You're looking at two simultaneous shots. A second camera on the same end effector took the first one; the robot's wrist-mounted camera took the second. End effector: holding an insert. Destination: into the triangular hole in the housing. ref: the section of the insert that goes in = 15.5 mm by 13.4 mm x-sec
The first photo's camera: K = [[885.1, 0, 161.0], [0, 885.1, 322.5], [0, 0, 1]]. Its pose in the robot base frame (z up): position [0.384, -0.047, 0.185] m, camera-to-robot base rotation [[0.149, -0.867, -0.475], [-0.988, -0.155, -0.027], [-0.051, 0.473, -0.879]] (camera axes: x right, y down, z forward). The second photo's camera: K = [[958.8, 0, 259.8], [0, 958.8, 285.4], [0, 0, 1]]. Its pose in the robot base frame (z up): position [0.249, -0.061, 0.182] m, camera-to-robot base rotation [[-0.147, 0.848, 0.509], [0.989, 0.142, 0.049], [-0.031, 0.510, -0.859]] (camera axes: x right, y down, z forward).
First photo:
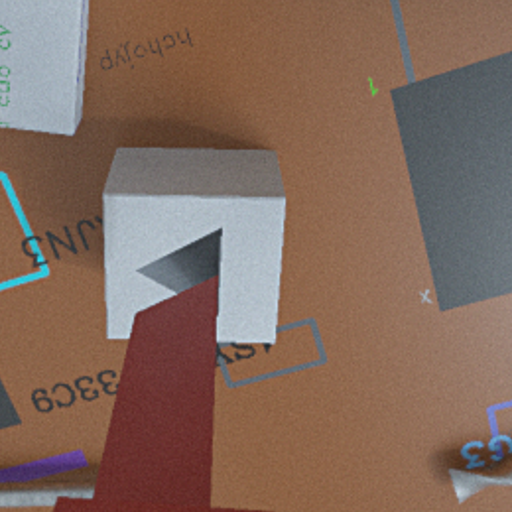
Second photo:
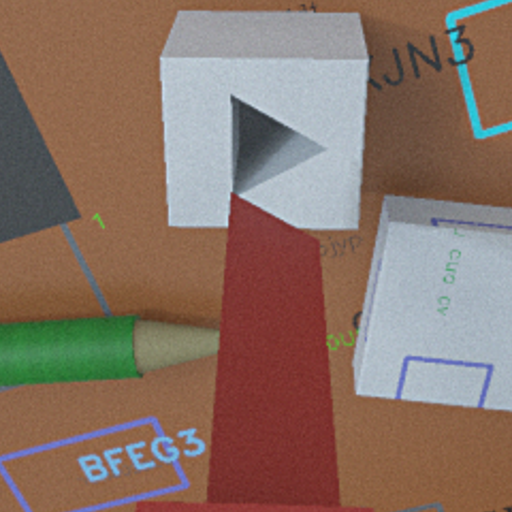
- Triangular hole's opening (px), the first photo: (192, 272)
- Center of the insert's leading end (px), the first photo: (188, 316)
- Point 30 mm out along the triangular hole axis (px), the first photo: (188, 349)
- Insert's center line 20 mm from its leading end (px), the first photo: (182, 375)
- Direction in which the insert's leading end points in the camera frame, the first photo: [0.07, -0.43, 0.90]
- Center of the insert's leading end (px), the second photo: (259, 238)
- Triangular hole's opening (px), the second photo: (263, 148)
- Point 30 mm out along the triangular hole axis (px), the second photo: (258, 229)
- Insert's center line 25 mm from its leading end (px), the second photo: (257, 337)
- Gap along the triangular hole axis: 26 mm
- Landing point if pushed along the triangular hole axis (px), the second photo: (264, 169)
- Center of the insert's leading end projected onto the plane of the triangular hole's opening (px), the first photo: (191, 253)
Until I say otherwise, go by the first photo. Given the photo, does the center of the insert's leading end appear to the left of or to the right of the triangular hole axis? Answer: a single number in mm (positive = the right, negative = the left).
0
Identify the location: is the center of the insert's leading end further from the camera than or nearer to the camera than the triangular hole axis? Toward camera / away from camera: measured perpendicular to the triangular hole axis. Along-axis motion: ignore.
Nearer
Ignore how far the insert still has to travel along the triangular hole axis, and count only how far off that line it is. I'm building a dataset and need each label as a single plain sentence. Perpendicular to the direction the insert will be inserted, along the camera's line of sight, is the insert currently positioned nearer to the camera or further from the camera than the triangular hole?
It is positioned nearer to the camera.
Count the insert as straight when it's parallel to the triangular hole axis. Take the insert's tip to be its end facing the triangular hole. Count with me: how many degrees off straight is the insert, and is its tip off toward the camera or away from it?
2 degrees, away from the camera.
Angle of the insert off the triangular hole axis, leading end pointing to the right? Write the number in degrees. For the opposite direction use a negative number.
1
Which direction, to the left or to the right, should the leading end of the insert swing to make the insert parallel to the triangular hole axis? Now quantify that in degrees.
1° left
